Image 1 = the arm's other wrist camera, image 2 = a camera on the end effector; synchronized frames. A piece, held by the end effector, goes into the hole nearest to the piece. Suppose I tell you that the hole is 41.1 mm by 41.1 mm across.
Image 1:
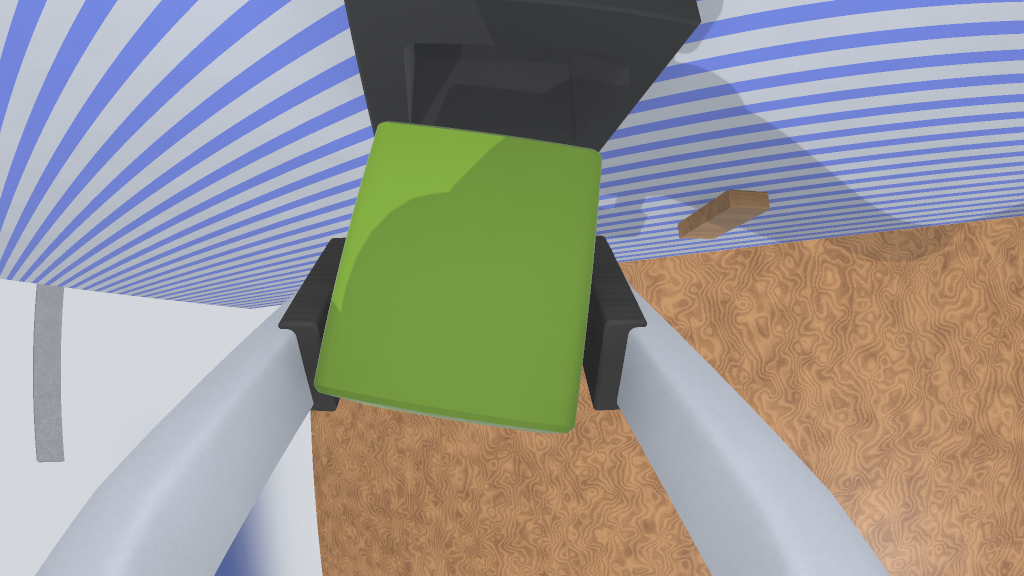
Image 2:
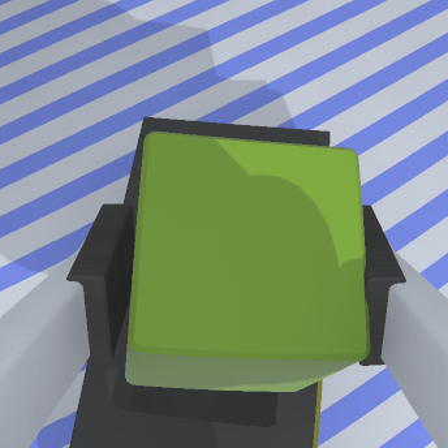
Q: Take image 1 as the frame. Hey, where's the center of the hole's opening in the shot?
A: (505, 101)

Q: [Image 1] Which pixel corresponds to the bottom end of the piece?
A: (488, 183)

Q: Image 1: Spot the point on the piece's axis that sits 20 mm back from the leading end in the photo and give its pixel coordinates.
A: (472, 274)

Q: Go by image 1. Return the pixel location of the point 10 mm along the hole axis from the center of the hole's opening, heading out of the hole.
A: (506, 143)

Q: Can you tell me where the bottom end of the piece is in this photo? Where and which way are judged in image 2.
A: (216, 306)

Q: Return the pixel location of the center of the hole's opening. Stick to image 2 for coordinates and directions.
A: (203, 342)

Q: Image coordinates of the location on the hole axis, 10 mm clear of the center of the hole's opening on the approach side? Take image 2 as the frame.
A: (201, 329)

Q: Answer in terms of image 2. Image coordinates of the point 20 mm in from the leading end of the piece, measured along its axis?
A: (229, 284)

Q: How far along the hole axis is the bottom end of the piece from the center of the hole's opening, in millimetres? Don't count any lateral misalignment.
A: 17.3 mm

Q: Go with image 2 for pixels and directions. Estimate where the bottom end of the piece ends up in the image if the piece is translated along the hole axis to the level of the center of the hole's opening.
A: (219, 330)

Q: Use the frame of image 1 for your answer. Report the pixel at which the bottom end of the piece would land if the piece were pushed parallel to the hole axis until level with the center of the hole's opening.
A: (487, 108)

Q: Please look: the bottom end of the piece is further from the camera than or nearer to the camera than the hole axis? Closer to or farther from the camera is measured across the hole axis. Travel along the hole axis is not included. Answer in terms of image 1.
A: Further

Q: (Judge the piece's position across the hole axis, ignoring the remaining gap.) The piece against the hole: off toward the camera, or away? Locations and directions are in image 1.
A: away

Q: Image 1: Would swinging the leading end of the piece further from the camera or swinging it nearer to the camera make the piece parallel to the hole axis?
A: Nearer

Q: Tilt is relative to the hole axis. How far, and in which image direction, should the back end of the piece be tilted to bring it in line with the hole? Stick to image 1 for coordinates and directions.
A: 10° to the right

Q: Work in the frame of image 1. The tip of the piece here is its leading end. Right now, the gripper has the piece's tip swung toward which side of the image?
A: Right

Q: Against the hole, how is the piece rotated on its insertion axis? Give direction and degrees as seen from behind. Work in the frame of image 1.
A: Anticlockwise 6°

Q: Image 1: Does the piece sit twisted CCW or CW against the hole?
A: It sits twisted 6° CCW.
